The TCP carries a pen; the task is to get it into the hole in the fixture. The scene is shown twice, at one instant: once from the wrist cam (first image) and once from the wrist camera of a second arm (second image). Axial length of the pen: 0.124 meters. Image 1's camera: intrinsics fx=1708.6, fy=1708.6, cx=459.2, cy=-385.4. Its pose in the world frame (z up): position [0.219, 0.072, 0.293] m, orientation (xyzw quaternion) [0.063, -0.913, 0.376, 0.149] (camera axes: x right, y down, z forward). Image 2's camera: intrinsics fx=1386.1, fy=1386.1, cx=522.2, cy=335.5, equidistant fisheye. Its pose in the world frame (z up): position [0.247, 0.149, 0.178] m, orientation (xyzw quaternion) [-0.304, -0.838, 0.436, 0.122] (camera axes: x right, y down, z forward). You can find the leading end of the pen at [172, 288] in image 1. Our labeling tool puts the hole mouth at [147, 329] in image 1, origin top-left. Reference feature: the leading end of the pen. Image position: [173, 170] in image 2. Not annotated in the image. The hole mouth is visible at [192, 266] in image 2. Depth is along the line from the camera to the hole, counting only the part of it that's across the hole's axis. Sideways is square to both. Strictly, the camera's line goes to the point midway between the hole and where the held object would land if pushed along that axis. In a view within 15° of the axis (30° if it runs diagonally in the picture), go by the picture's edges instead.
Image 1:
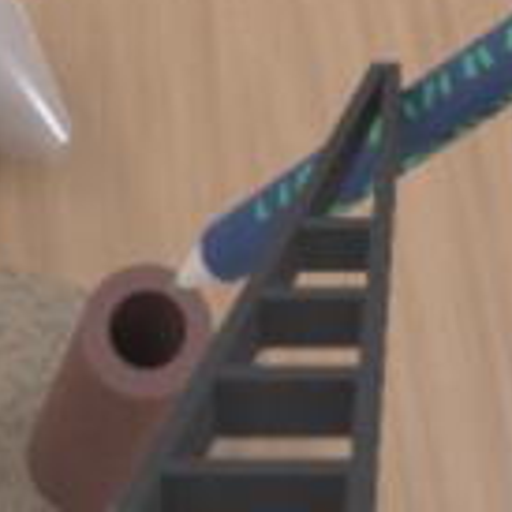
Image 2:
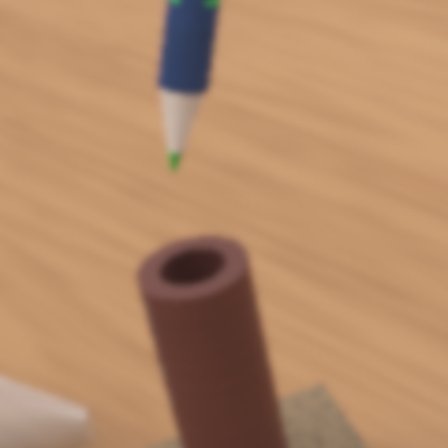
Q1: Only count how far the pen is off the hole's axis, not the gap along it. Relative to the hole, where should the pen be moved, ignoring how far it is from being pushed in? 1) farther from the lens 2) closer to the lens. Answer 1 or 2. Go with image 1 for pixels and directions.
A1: 1
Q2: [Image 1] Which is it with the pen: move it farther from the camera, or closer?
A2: Move it farther from the camera, 1.5 mm.
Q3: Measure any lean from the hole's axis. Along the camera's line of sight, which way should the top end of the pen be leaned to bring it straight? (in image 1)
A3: Toward the camera
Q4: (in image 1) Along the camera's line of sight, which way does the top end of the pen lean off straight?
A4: Away from the camera
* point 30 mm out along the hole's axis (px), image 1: [198, 230]
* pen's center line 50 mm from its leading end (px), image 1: [418, 122]
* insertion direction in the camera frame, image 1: [-0.32, 0.67, 0.67]
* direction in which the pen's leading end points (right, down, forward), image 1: [-0.61, 0.57, 0.55]
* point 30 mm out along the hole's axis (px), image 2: [152, 84]
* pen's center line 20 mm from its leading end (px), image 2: [189, 32]
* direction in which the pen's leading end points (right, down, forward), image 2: [-0.19, 0.90, 0.39]
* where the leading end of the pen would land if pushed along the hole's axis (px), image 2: [195, 270]
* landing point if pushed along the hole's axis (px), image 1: [145, 341]
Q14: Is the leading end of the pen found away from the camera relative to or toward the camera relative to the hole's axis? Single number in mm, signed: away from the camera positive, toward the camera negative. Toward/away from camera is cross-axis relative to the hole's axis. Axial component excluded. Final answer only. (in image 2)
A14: -1.5
